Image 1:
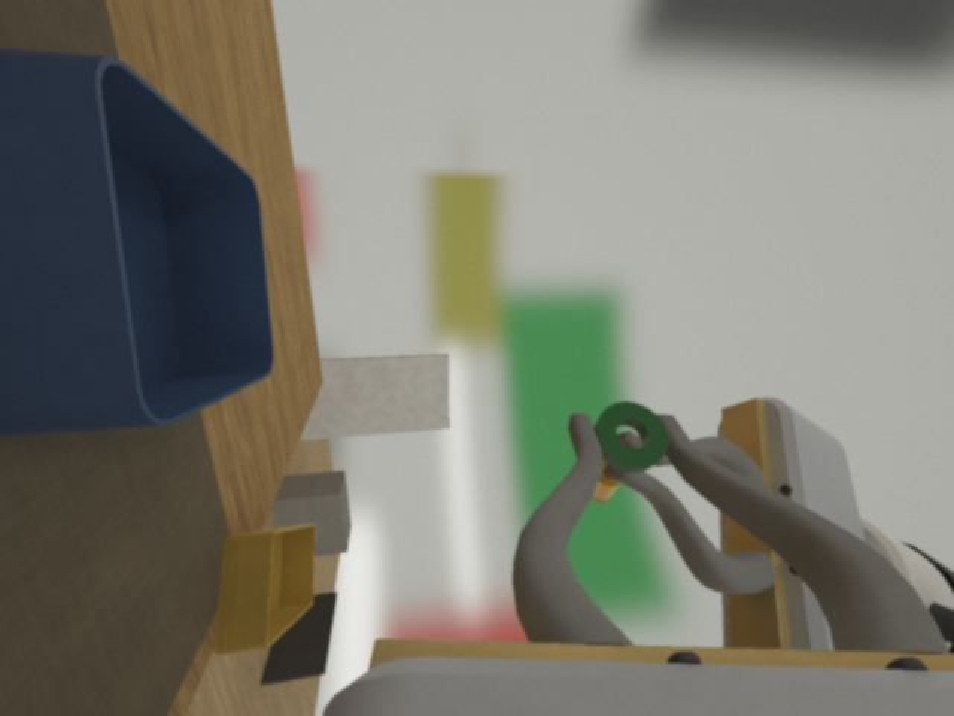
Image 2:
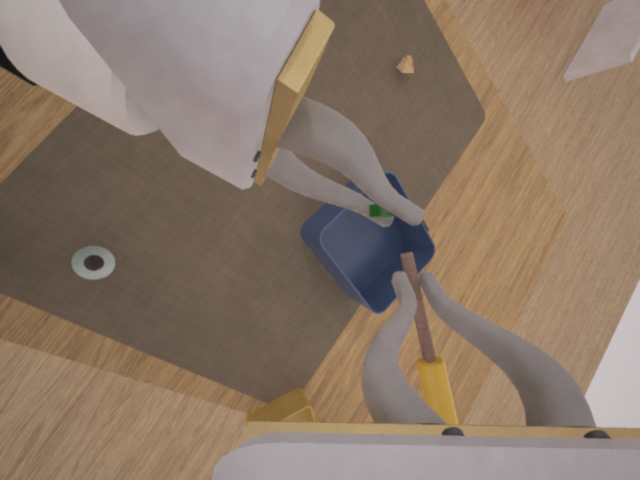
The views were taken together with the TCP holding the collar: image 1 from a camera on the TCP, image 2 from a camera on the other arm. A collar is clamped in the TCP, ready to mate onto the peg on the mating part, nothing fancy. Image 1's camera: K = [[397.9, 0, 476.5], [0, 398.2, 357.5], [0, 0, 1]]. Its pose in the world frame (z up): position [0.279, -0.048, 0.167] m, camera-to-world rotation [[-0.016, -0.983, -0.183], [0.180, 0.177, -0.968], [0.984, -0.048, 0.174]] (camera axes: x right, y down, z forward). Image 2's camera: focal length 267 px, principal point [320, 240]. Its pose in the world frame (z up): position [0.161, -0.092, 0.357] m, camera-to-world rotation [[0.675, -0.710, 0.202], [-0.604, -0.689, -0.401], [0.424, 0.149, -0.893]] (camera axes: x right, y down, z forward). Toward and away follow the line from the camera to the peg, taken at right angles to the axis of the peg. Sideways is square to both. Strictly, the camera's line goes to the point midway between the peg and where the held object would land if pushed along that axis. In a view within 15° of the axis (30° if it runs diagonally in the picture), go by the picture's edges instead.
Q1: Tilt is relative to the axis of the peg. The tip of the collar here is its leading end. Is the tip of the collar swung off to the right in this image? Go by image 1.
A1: No.
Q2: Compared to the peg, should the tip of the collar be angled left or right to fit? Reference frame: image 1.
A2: Right.
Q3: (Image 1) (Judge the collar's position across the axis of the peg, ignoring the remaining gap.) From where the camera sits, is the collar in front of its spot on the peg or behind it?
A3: in front
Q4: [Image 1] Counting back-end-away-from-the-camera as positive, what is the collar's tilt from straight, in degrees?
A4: 9.4 degrees
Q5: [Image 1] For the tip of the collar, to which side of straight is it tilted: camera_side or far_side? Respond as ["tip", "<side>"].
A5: ["tip", "camera_side"]
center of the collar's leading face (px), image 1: [626, 440]
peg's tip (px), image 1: [624, 445]
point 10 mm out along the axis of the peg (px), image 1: [627, 439]
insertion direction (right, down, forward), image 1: [0.19, 0.44, 0.88]
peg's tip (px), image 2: [406, 252]
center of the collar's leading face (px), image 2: [390, 216]
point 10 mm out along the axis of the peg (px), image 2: [402, 234]
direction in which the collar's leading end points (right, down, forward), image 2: [0.06, 1.00, 0.05]
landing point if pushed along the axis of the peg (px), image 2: [398, 254]
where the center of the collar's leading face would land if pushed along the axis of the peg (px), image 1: [618, 454]
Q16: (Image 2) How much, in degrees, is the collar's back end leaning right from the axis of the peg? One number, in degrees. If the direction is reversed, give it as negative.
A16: 9.3
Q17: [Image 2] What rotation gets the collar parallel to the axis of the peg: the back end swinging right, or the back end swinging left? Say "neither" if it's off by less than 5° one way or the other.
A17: left
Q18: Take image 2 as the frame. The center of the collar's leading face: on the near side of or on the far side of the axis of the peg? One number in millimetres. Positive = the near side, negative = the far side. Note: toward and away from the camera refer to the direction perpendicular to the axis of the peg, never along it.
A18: -0.5
